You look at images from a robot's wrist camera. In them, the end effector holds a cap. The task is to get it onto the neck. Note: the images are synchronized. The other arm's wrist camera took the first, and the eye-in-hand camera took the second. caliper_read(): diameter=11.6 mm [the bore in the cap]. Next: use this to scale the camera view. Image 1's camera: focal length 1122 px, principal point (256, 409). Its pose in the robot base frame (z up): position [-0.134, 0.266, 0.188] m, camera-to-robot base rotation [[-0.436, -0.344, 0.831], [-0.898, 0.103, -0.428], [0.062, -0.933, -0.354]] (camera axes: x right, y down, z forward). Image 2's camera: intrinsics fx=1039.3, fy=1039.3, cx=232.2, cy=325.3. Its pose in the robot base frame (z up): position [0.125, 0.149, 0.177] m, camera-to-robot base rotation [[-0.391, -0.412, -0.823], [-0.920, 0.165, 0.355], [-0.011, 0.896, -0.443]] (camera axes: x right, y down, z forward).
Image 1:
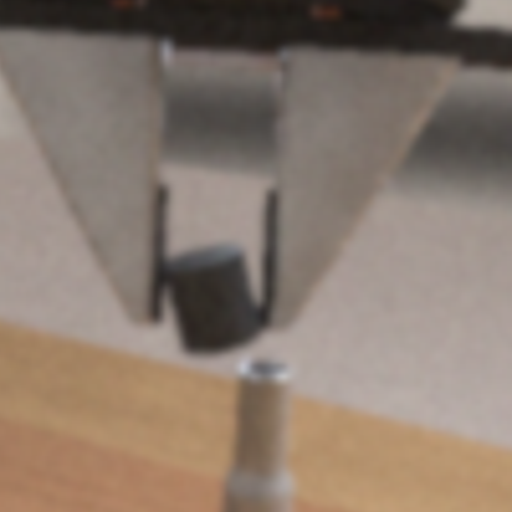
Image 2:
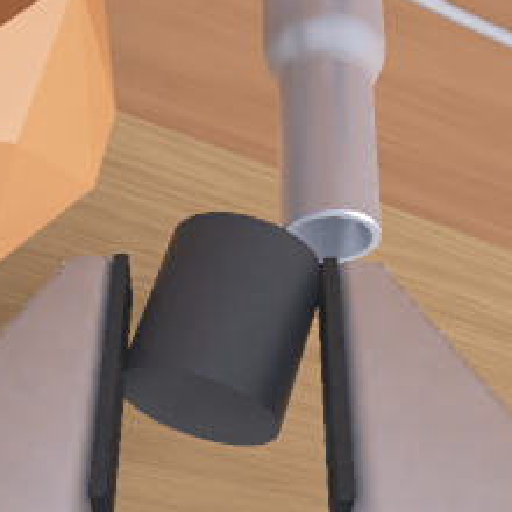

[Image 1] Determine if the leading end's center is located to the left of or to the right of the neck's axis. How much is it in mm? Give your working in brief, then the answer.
Leading end at (222, 341), neck at (266, 368)
Gap along the axis ≈ 3.9 mm
Pushed straight on, it lands at (221, 361)
Its miss has a component of 45.3 px to the left
Scale that way ≈ 5.42 px/mm
Offset = 45.3 / 5.42 = 8.4 mm
Answer: 8.4 mm left

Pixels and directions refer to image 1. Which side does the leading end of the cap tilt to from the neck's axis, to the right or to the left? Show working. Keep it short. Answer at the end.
Leading end at (222, 341)
10 mm back along its center line: (209, 290)
If it were straight, that would be at (225, 289)
The difference has a component of 15.3 px to the left
At about 5.53 px/mm, that's 15.3 / 5.53 = 2.8 mm
Its rear end leans asin(2.8 / 10) = 16° that way, so its leading end points to the right
Answer: right

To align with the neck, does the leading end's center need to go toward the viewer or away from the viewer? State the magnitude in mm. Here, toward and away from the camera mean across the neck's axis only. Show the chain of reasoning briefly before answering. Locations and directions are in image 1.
Image 1: leading end at (222, 341), neck at (266, 368)
Image 2: leading end at (248, 257), neck at (330, 239)
Let g be the gap along the axis, d the offset away from image 1's camera, and s the offset to the right in image 1
s ≈ -8.3 mm
In image 1 it looks 4.4 mm out along the axis: 0.95 g + 0.32 d + 0.01 s = 4.4
In image 2 it looks 1.4 mm out along the axis: 0.86 g - 0.51 d + 0.08 s = 1.4
Solving: g = 3.9 mm, d = 2.5 mm
Answer: 2.5 mm toward

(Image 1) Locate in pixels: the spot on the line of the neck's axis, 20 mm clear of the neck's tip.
(273, 261)

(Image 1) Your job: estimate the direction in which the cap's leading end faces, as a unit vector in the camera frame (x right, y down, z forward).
[0.22, 0.91, 0.35]

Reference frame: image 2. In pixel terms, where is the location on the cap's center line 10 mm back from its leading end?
(218, 347)

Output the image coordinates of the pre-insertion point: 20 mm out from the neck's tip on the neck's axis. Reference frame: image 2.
(336, 426)

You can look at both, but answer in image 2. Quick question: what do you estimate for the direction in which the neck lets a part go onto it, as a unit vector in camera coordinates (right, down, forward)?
[0.01, -0.90, 0.44]

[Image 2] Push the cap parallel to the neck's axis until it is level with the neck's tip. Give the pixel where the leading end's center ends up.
(249, 223)
